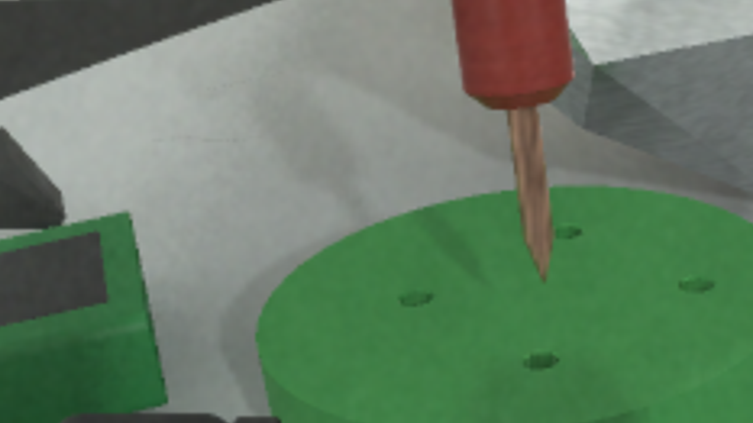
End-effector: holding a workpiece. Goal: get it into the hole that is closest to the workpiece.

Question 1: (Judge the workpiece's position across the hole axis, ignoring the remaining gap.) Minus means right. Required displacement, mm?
1.4 mm
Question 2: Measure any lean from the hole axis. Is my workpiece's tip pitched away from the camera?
No.
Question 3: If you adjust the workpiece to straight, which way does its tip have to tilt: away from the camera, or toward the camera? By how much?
Away from the camera, 7.9 degrees
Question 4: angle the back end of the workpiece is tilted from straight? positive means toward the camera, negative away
-7.9°
